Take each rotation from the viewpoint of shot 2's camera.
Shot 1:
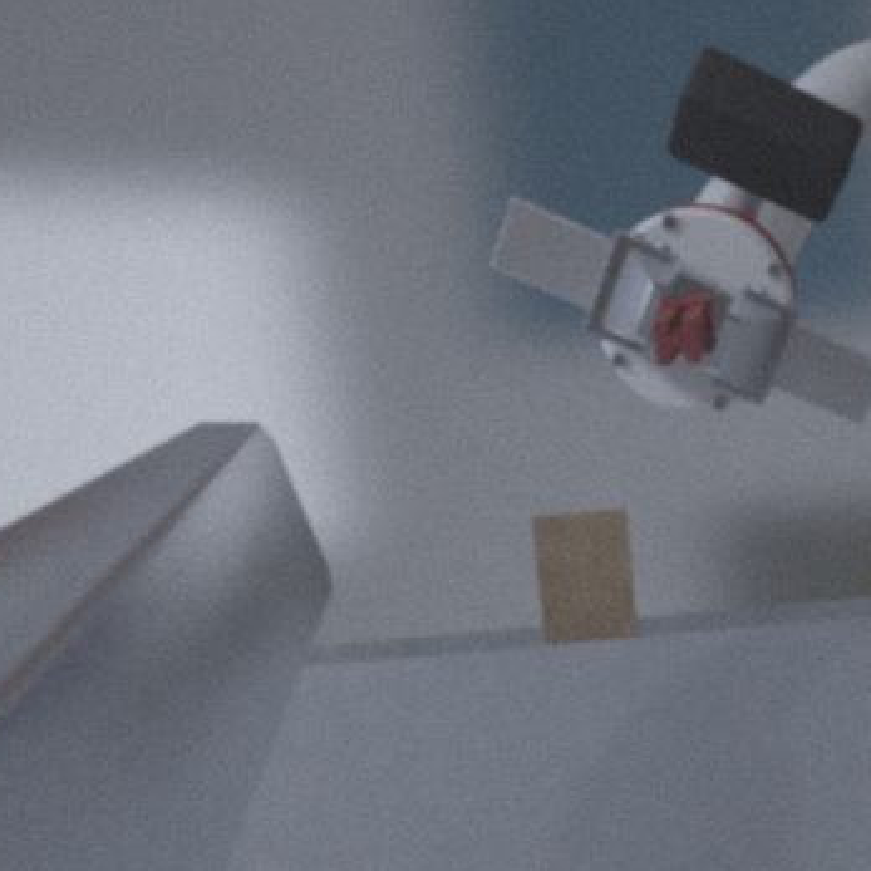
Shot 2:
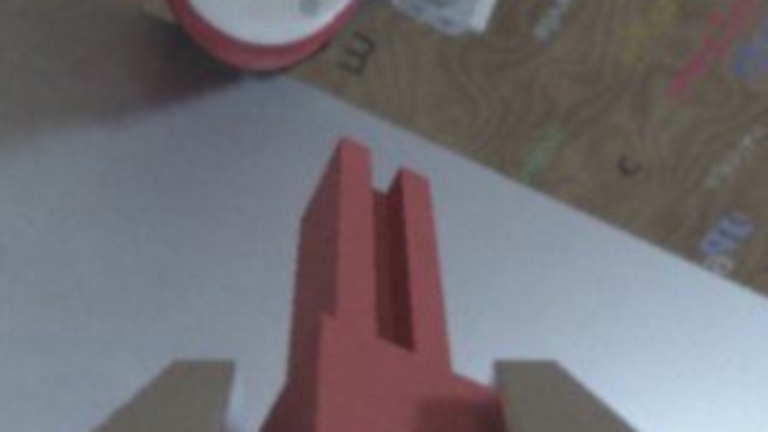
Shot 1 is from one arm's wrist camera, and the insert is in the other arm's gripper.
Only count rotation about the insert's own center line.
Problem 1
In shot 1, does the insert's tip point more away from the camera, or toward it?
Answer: toward

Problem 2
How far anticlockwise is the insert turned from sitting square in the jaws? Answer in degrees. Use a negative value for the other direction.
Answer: -27
